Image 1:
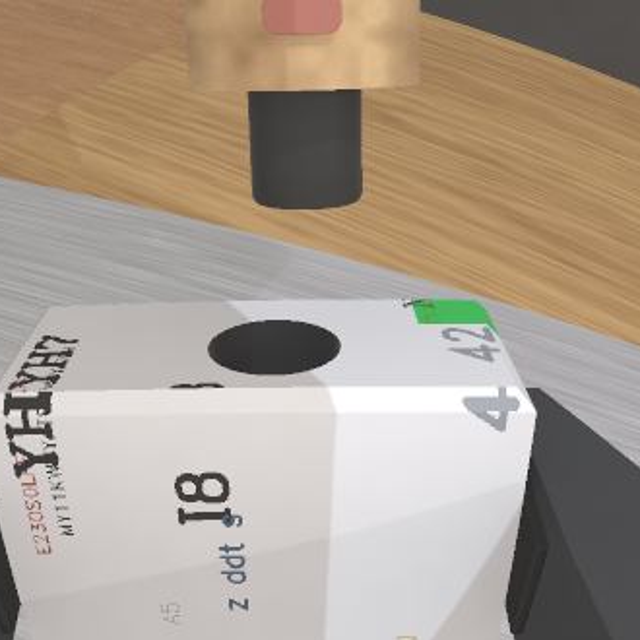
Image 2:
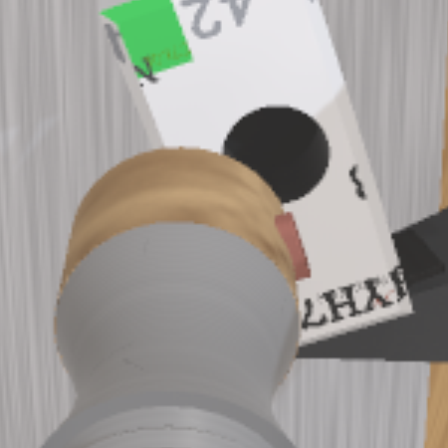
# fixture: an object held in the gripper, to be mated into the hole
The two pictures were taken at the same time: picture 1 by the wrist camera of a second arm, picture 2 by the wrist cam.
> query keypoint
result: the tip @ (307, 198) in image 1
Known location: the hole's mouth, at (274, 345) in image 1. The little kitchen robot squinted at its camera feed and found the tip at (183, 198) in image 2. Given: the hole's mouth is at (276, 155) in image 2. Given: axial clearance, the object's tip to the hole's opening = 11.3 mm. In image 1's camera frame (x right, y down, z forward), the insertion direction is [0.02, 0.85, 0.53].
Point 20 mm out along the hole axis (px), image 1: (268, 130)
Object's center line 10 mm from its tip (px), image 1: (304, 97)
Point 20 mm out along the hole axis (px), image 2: (292, 228)
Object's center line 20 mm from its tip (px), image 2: (178, 289)
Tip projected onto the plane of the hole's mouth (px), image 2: (181, 158)
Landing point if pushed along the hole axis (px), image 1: (308, 304)
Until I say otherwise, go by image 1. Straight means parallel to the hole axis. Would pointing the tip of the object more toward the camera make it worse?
Yes
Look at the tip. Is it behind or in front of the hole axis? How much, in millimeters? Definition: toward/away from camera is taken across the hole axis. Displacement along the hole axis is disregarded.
10 mm behind
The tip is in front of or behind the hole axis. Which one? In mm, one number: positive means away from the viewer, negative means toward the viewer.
+10
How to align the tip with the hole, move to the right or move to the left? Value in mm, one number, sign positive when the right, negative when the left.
-3
